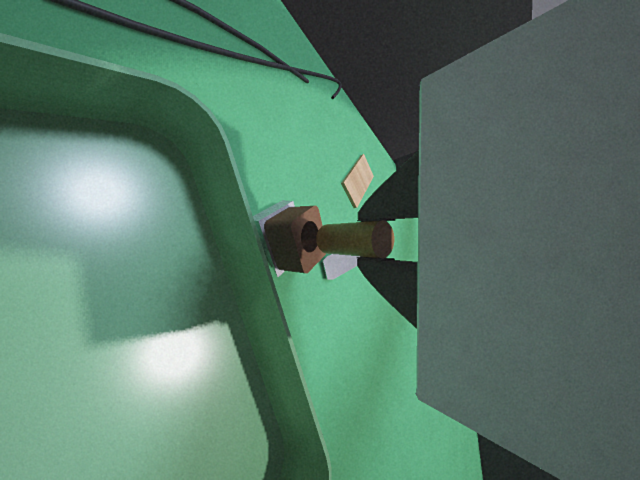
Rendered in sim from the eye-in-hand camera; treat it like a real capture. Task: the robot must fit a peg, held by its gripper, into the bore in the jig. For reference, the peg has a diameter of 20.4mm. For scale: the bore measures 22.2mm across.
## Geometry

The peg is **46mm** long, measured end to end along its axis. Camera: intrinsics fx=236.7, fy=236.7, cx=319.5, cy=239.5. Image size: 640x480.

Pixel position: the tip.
(328, 238)
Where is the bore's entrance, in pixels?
(310, 236)
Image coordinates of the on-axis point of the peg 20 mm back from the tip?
(349, 239)
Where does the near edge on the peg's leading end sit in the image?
(316, 238)
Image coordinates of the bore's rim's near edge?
(300, 236)
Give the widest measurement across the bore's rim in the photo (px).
32
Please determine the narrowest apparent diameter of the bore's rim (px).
18
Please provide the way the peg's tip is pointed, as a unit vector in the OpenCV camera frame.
[-0.63, -0.01, 0.78]
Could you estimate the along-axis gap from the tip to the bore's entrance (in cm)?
1.13
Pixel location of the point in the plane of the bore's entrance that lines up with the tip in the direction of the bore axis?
(314, 238)
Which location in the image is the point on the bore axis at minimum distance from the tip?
(324, 237)
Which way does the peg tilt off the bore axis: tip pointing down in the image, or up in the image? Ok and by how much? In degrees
1° down
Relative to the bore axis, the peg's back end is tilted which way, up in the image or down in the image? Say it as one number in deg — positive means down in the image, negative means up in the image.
-1
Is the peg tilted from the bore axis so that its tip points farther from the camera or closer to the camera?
Farther
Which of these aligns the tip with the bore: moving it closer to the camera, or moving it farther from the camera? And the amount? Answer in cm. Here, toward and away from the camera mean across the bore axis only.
0.49 cm closer
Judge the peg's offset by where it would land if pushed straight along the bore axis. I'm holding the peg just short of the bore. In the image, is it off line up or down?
down
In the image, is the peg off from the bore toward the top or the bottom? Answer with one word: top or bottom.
bottom
